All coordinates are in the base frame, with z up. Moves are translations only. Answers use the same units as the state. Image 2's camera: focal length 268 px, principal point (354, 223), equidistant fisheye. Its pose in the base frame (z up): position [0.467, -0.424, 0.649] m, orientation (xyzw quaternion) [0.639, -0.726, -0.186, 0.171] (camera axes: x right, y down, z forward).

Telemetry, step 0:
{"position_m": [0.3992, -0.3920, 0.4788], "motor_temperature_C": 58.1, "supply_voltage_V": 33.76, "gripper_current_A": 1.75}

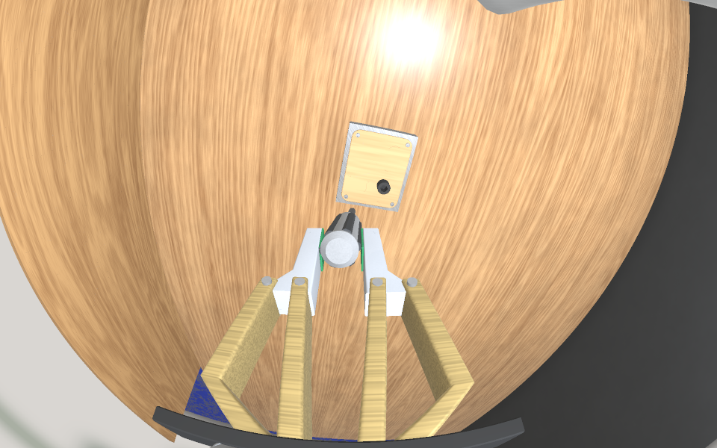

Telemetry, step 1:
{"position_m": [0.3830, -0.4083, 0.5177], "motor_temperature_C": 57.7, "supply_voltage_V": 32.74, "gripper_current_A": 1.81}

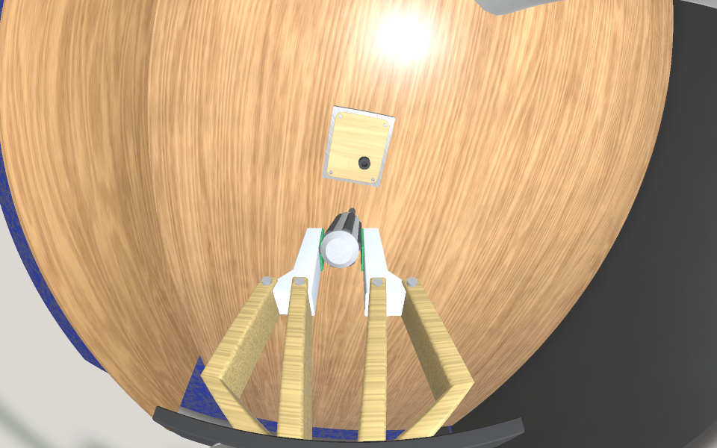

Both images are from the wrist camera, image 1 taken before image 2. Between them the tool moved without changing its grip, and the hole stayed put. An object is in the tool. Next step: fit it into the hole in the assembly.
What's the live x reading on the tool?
0.3830 m

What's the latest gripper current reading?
1.81 A

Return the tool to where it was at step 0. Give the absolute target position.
[0.3992, -0.3920, 0.4788]
